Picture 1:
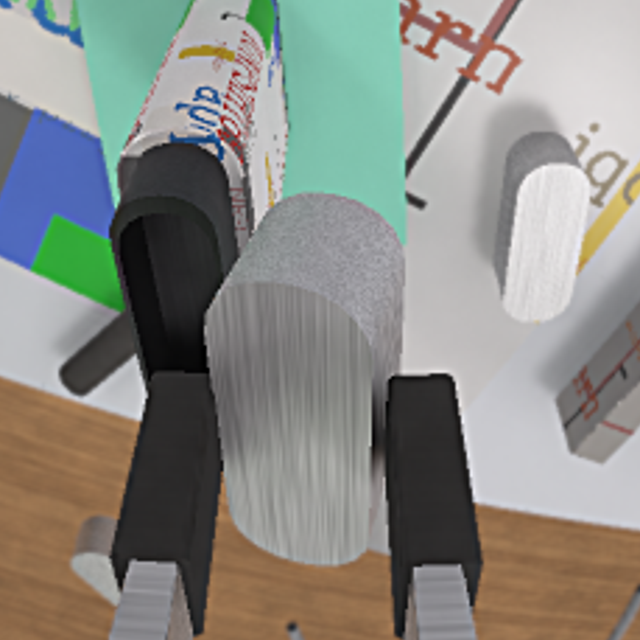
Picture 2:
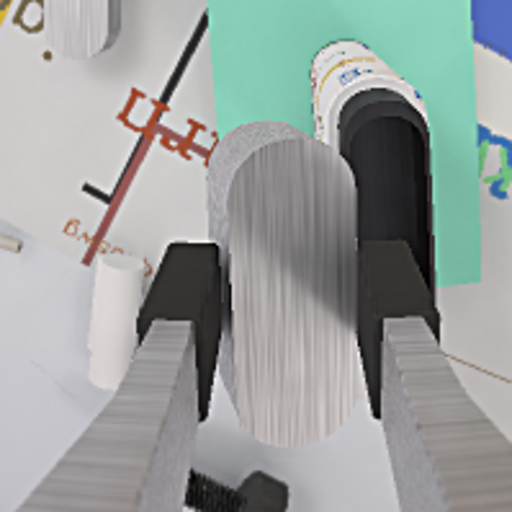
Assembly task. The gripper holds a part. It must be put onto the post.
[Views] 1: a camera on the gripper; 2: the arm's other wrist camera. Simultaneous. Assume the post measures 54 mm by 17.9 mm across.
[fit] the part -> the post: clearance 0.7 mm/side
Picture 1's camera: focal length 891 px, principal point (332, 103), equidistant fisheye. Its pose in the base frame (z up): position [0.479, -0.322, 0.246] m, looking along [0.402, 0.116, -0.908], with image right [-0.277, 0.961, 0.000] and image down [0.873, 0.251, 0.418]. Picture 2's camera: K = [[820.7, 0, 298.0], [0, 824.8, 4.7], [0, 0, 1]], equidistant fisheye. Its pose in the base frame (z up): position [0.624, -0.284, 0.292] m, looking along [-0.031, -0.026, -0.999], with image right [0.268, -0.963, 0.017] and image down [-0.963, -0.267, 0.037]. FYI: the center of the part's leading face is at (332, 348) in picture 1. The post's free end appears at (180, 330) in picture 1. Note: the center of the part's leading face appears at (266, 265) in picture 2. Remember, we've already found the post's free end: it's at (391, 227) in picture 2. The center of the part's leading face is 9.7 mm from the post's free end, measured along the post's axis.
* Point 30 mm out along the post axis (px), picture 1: (153, 457)
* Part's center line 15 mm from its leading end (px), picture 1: (305, 414)
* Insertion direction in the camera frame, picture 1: [0.00, -0.42, 0.91]
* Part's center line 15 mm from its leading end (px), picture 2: (286, 291)
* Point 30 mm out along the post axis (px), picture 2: (413, 277)
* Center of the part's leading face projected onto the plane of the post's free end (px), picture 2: (267, 250)
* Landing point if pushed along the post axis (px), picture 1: (332, 311)
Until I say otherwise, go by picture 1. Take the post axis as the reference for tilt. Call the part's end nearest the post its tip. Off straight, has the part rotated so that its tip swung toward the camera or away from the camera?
Toward the camera
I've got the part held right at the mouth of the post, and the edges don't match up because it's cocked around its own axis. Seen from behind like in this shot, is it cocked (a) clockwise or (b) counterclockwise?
a
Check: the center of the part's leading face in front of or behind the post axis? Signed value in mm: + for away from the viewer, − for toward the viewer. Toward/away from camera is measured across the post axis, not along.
-8.0
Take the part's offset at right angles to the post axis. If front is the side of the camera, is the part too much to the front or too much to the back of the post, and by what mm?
Too much to the front, 8.0 mm.
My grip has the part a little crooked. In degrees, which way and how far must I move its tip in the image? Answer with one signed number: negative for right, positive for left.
14.5°
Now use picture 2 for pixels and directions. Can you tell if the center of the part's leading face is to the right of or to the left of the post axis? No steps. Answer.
Left
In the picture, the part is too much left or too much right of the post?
Too much left
